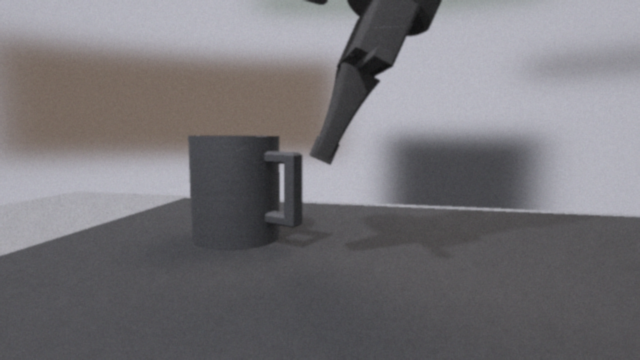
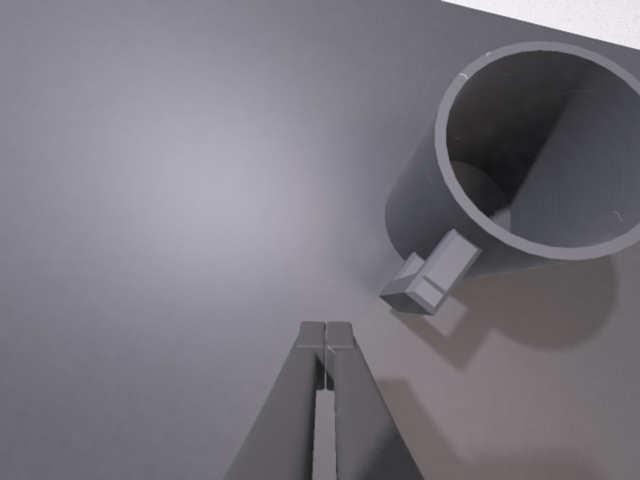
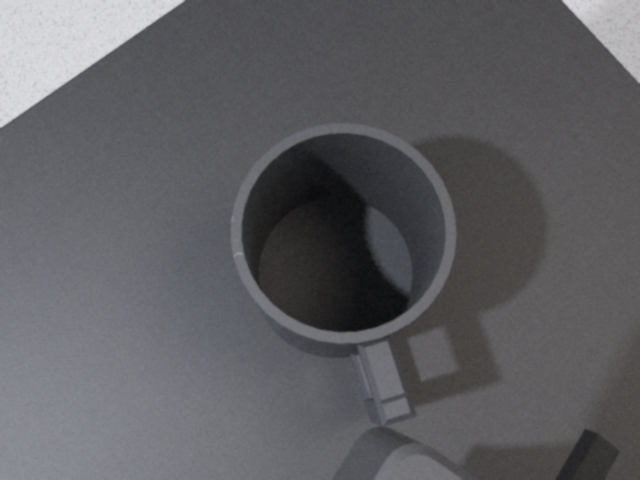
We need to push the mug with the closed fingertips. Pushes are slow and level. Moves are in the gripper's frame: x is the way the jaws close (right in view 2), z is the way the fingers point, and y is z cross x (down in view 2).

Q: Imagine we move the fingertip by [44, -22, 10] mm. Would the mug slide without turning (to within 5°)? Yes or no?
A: No
